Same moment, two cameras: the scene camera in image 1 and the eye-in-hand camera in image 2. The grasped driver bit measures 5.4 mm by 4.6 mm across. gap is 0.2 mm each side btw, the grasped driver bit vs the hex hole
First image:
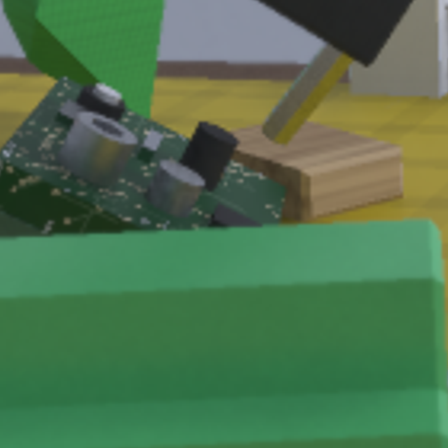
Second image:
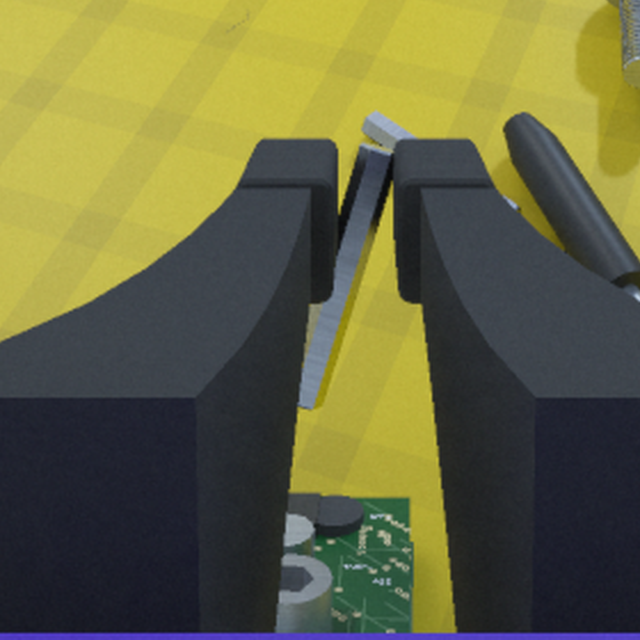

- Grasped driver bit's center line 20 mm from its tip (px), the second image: (347, 256)
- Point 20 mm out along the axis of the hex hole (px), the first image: (165, 11)
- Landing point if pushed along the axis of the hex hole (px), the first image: (243, 194)
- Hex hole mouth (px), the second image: (289, 578)
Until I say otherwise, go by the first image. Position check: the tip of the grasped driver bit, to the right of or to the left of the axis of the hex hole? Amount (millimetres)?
22.7 mm right
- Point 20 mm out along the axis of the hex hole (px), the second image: (286, 416)
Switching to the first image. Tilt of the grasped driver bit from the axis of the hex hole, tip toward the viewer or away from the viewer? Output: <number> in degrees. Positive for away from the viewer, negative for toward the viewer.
17
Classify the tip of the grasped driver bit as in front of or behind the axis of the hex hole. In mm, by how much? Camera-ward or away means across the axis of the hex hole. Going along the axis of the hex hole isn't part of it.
0.7 mm behind
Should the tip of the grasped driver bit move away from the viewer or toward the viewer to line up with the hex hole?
Toward
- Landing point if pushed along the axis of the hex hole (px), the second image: (303, 477)
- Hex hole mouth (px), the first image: (107, 127)
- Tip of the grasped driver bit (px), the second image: (302, 403)
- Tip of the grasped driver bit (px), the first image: (274, 134)
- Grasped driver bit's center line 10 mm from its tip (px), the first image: (310, 88)
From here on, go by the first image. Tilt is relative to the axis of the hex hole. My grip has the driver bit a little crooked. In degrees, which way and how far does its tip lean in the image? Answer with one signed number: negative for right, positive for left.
9°
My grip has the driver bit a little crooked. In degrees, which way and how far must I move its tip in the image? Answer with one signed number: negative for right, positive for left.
-9°
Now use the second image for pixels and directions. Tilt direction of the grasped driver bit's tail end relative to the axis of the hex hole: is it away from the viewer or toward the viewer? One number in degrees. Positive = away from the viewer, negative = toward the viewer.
7
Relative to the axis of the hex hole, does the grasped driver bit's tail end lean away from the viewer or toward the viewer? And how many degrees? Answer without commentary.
7° away
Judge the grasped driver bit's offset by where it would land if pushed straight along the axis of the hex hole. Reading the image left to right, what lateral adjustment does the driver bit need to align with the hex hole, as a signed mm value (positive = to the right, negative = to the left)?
-1.9 mm
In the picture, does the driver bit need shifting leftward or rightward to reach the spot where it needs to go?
It needs shifting leftward.
